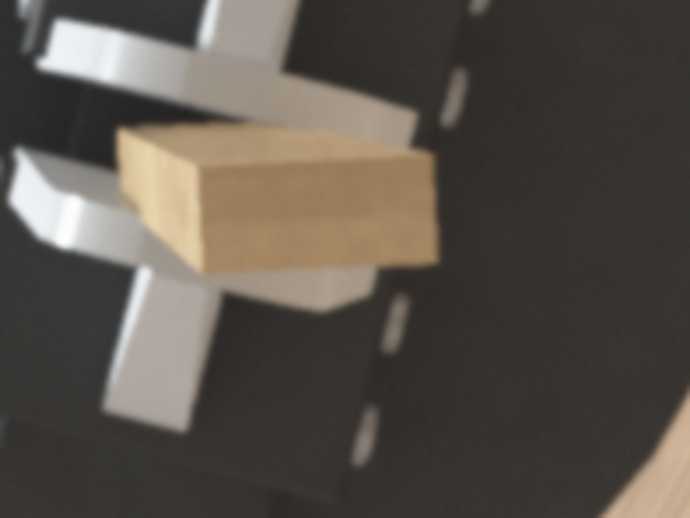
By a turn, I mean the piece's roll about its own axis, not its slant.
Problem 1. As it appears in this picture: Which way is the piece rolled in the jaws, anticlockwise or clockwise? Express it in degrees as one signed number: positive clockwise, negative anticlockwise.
-17
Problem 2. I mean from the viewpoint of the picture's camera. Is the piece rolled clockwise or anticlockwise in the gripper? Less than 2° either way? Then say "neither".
Anticlockwise
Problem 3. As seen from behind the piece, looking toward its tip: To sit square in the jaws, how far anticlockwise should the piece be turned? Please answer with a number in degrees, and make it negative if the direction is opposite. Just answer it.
17
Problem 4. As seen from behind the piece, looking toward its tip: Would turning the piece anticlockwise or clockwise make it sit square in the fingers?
Anticlockwise
